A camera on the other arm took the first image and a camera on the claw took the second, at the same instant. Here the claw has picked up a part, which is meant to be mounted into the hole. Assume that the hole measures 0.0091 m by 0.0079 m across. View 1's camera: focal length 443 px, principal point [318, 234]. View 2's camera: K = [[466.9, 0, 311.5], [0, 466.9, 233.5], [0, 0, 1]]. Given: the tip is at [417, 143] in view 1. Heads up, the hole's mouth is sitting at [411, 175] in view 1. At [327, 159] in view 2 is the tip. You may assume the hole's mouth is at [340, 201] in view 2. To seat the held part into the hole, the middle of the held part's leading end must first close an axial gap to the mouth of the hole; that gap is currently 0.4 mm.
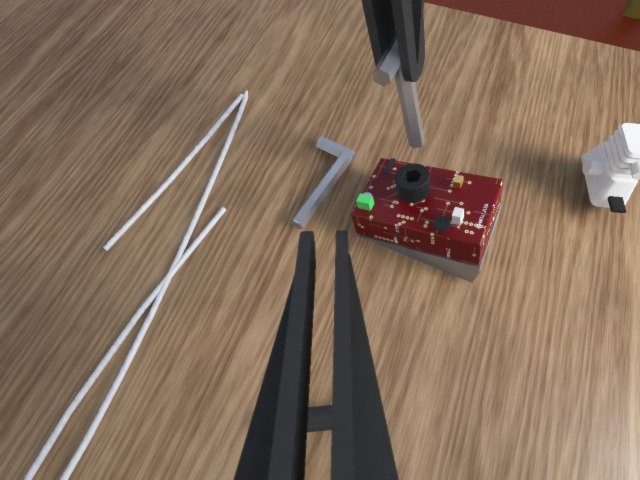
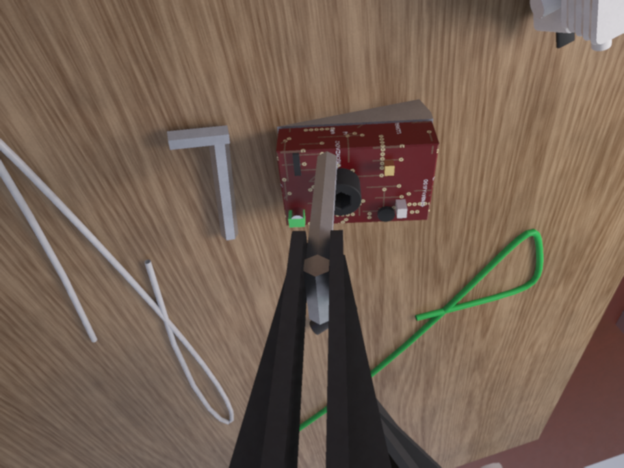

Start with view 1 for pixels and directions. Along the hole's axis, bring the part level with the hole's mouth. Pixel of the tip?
[417, 144]
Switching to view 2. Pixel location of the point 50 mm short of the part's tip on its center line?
[318, 257]
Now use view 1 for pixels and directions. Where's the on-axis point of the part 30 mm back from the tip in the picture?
[408, 97]
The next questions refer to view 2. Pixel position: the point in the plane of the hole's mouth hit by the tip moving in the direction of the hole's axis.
[327, 159]
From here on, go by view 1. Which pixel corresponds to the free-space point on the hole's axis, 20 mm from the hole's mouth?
[408, 146]
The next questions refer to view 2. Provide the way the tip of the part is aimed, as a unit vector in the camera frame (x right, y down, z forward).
[0.08, -0.71, 0.70]
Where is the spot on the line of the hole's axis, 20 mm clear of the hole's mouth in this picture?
[342, 234]
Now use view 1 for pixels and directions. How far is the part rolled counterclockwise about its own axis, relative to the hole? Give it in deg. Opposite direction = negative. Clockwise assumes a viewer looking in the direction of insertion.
0
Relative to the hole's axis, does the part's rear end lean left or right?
left
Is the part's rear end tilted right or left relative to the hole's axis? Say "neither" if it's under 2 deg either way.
left
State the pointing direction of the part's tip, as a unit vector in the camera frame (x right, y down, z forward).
[0.31, 0.56, 0.77]
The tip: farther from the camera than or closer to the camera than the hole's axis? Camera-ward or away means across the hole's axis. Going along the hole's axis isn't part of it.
farther
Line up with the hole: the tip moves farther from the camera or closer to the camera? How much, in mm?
closer, 21 mm
